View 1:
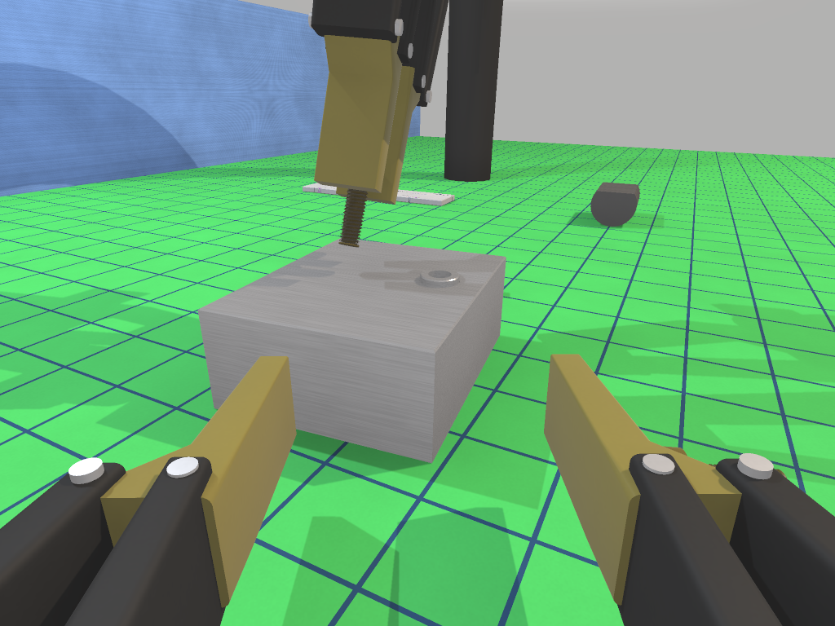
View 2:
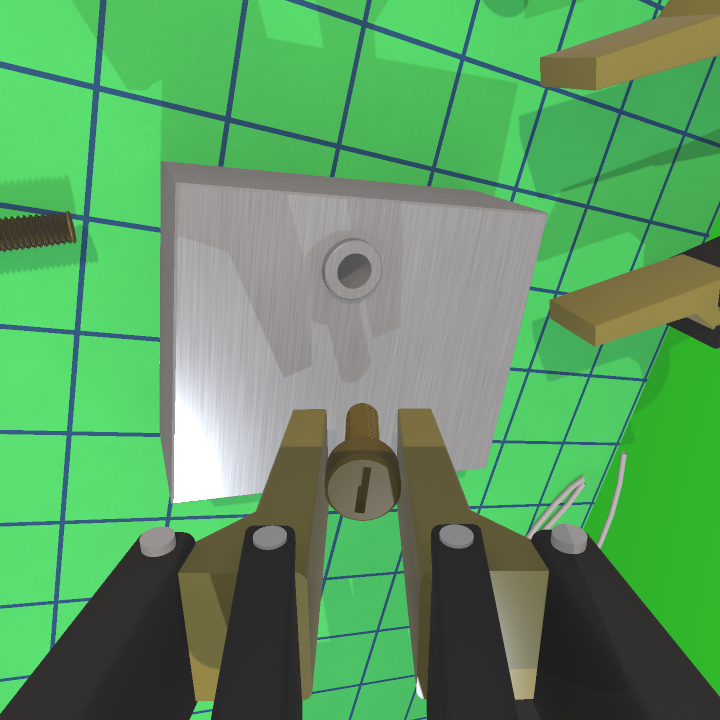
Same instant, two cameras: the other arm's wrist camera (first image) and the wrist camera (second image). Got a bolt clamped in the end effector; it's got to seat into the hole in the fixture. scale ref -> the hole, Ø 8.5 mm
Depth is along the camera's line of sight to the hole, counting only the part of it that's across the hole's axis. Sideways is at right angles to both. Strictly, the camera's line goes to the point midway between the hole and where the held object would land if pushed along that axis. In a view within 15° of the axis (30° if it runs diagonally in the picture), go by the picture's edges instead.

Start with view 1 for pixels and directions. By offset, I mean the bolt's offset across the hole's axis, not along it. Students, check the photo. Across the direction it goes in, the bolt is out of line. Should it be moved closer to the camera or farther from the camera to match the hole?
Closer

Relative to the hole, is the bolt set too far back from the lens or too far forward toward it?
Too far back from the lens, 10.0 mm.

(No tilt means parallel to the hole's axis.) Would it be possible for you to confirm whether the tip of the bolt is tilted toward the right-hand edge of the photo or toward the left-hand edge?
It is tilted toward the left-hand edge.

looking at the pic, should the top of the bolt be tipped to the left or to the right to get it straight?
left

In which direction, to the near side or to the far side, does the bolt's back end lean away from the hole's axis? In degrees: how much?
Far side, 19.3°

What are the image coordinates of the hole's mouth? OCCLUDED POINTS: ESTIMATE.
[439, 274]

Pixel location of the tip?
[348, 245]

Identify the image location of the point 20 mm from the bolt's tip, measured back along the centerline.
[357, 191]

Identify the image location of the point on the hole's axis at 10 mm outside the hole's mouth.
[440, 247]

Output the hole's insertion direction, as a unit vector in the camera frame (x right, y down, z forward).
[-0.01, 0.92, 0.39]

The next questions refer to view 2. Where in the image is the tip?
[362, 416]

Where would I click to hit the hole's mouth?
[354, 271]

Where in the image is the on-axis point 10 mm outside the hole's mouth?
[370, 283]

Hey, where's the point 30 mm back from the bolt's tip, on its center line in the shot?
[362, 482]

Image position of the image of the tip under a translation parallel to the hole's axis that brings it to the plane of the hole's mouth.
[351, 402]

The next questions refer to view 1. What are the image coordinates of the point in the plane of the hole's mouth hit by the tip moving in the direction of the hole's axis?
[349, 265]
